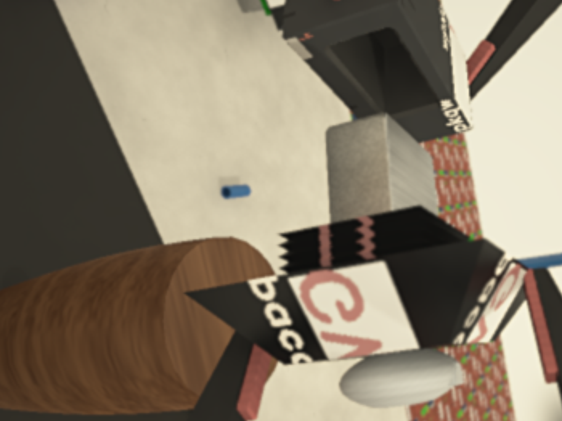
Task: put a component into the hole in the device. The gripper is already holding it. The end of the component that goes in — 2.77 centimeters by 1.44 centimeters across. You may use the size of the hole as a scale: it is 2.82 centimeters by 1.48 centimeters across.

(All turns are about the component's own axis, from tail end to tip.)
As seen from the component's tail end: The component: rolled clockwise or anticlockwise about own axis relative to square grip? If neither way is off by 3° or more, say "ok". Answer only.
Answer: anticlockwise
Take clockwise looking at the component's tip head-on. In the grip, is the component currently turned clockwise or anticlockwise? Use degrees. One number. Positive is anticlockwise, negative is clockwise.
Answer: -16
